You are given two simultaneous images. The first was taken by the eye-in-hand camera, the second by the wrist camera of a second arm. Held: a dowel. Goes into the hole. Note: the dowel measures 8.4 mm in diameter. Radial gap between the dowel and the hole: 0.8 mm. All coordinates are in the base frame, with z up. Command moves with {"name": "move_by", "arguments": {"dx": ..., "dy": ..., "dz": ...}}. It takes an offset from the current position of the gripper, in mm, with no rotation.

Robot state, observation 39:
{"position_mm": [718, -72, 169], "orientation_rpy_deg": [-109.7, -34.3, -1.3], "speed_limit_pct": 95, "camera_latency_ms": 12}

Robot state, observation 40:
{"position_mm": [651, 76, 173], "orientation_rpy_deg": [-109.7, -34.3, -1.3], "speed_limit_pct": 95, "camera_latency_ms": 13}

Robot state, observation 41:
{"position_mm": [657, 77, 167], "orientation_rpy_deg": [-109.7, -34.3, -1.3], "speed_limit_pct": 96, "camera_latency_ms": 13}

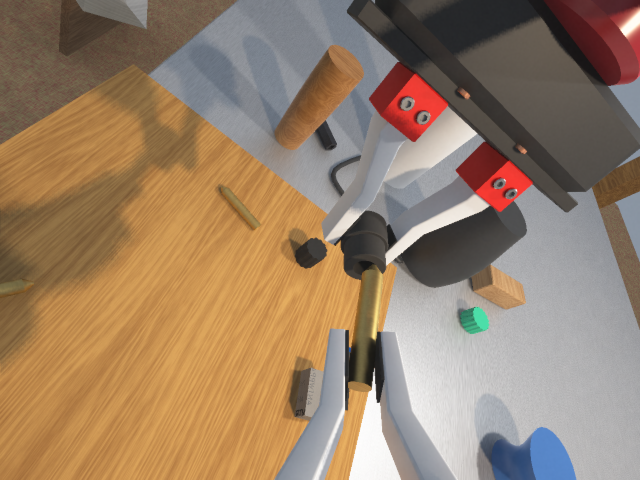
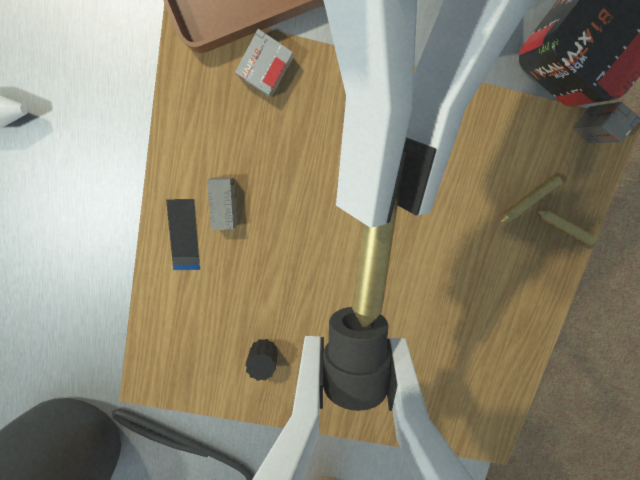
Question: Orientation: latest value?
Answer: [-109.7, -34.3, -1.3]
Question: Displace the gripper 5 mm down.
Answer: {"name": "move_by", "arguments": {"dx": 0, "dy": 0, "dz": -5}}
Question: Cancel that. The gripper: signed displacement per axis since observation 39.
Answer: [-61, 149, -2]
